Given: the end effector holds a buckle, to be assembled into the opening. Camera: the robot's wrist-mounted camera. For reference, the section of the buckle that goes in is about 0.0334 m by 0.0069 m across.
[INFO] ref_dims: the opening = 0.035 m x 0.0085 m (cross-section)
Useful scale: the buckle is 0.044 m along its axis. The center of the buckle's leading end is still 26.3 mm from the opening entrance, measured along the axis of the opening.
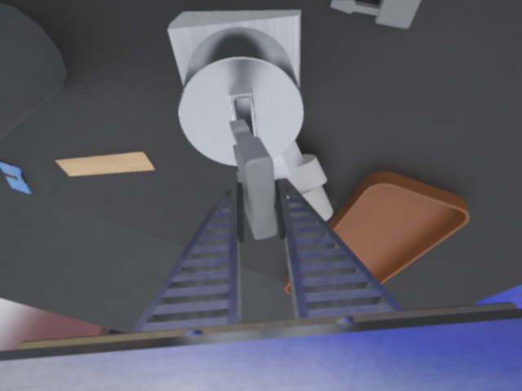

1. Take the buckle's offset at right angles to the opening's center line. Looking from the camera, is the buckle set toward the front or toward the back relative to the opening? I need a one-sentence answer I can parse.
It is set toward the front.
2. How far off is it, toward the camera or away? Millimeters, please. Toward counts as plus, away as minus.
+5 mm
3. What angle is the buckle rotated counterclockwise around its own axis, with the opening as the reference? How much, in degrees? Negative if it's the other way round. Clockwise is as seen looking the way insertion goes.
-2
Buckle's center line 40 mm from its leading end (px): [260, 197]
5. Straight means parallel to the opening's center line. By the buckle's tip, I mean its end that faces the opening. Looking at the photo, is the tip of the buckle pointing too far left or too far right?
It's pointing too far left.
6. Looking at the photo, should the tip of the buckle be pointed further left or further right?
It should be pointed further right.
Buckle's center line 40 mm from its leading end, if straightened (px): [242, 213]
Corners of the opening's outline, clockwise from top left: [233, 99], [249, 97], [255, 151], [241, 152]
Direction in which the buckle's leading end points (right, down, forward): [-0.25, -0.57, 0.78]
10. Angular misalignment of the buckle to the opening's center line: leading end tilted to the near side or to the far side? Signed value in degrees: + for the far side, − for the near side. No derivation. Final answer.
11
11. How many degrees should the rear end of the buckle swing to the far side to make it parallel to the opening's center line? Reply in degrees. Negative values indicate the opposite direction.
11
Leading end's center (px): [240, 149]
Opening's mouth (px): [245, 127]
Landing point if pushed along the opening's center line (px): [239, 118]
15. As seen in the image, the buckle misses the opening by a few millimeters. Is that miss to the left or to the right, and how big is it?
To the left, 3 mm
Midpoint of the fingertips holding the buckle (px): [257, 183]
